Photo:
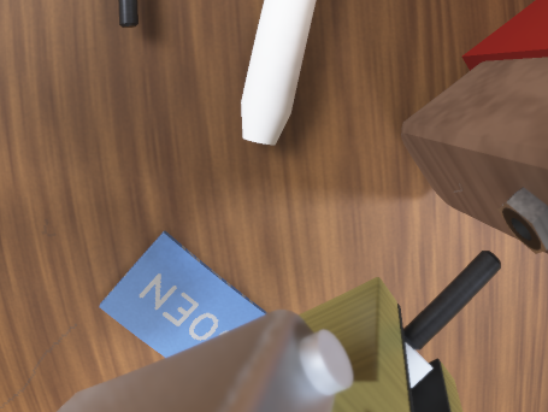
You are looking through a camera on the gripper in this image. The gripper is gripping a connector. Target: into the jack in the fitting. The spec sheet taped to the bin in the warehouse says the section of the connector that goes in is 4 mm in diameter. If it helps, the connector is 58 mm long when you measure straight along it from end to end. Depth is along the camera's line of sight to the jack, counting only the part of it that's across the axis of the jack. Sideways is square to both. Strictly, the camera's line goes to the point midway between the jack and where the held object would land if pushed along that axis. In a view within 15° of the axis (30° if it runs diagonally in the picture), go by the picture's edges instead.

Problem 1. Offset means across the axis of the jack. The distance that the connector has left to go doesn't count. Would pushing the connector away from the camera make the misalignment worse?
Yes
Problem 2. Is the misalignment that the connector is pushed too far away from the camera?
Yes
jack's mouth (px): [521, 229]
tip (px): [493, 256]
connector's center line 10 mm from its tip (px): [447, 305]
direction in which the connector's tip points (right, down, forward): [0.73, -0.65, 0.22]
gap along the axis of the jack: 5 mm
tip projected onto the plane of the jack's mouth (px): [519, 234]
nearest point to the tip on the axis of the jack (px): [495, 252]
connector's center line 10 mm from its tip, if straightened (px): [442, 300]
